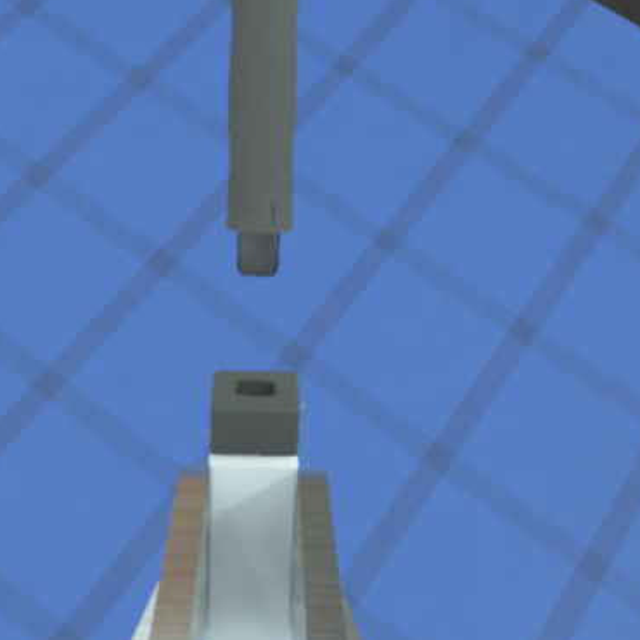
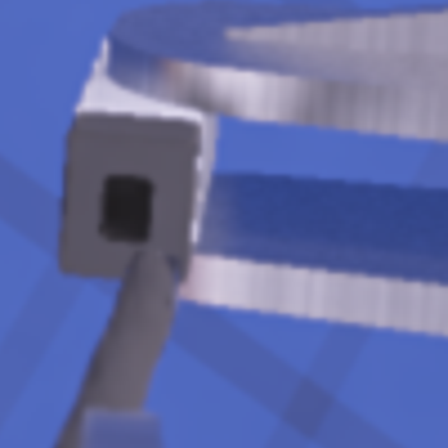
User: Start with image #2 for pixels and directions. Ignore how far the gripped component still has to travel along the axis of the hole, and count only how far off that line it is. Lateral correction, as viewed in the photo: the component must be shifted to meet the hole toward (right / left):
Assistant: Left
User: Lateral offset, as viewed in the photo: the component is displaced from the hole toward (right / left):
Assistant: Right
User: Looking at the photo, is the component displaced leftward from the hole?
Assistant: No
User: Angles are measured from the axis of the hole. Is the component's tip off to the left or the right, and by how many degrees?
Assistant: The right, 2°
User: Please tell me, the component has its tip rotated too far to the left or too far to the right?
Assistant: Too far to the right.
